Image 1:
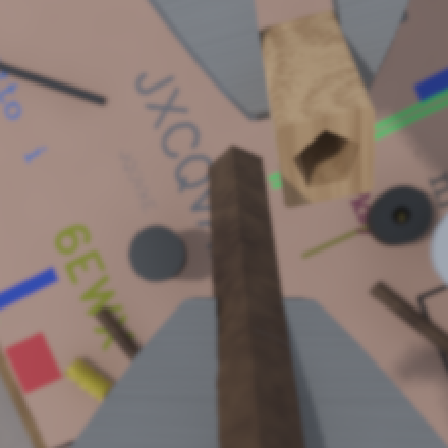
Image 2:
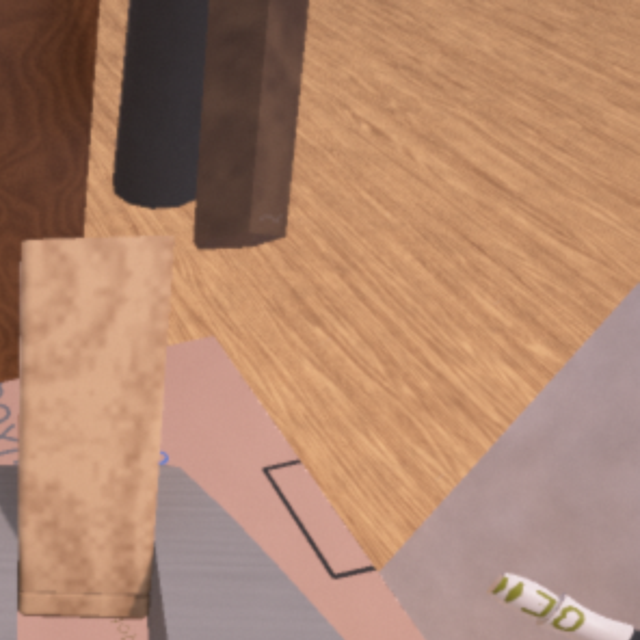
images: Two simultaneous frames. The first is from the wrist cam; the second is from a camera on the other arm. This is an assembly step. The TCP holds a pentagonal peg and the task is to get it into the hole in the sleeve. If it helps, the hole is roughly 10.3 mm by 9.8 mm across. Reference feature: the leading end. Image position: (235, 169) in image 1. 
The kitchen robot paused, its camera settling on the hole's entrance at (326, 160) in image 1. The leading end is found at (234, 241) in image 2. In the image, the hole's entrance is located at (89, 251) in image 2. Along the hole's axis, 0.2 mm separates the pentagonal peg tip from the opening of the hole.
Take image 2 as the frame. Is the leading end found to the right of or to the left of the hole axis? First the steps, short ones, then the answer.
Leading end at (234, 241), hole at (89, 251)
Gap along the axis ≈ 0.2 mm
Pushed straight in, it lands at (234, 243)
Its miss has a component of 145.4 px right
Scale that way ≈ 10.05 px/mm
Offset = 145.4 / 10.05 = 14.5 mm
So: right
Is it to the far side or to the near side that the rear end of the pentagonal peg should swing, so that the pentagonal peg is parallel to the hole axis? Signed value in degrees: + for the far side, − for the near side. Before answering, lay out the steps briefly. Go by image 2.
Leading end at (234, 241)
20 mm back along its center line: (253, 15)
If it were straight, that would be at (254, 15)
The difference has a component of 0.3 px to the far side
At about 5.7 px/mm, that's 0.3 / 5.7 = 0.1 mm
Its rear end leans asin(0.1 / 20) = 0° that way
So: 0
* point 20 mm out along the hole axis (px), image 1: (347, 237)
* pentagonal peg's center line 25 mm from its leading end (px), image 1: (245, 270)
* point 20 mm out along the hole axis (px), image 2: (97, 38)
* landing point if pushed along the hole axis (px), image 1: (235, 169)
